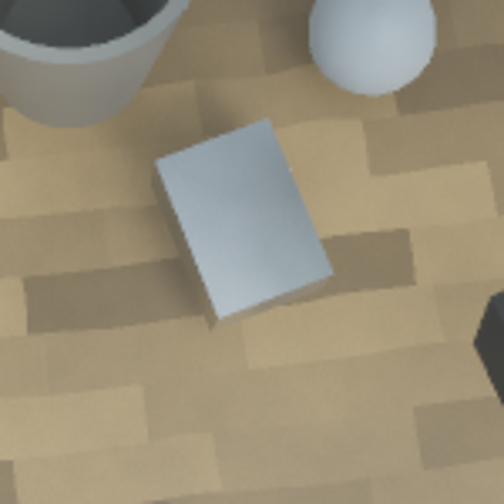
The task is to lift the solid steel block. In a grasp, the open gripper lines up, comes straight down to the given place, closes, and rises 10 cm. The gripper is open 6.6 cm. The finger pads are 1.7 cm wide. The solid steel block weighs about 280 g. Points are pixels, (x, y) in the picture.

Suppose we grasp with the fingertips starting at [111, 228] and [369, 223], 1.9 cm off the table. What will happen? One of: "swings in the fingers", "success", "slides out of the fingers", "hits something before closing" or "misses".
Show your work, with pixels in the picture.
Way in: clear.
The fingers overlap it by 0.9 cm from their tips.
Width at the pads: 3.8 cm
Once gripped, the pads press on it head-on.
Weight: about 280 g
Center of mass: [238, 226], 0.1 cm horizontally from the middle of where it's gripped
The pads can hold that.
Answer: success
